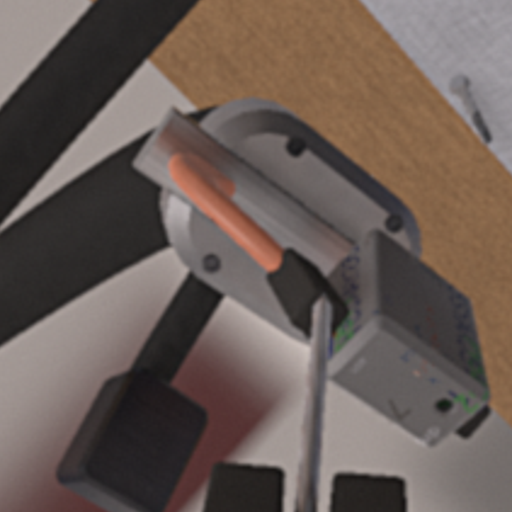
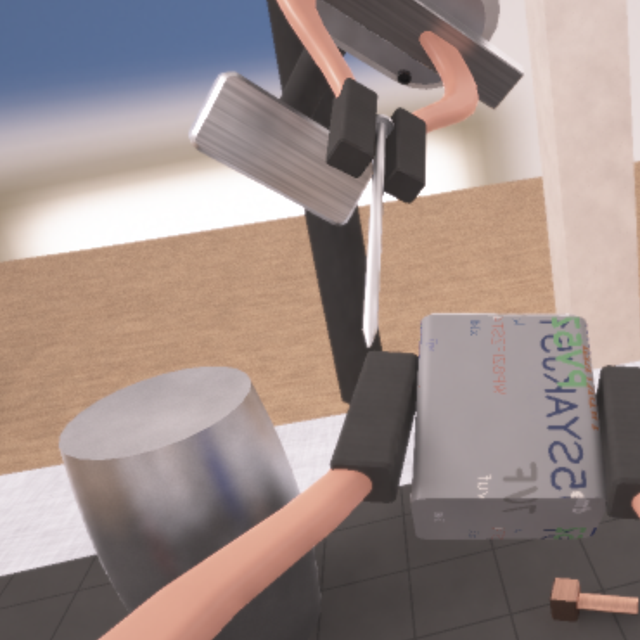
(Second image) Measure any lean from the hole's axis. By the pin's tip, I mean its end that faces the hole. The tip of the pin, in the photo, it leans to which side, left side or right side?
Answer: right
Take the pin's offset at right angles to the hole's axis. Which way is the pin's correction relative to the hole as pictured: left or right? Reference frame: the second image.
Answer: Right
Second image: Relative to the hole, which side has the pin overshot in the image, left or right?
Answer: Left
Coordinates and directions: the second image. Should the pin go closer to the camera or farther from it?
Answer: Closer
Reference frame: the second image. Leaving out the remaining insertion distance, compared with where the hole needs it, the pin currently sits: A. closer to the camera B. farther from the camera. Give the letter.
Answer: B
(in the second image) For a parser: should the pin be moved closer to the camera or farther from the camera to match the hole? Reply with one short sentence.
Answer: It should be moved closer to the camera.
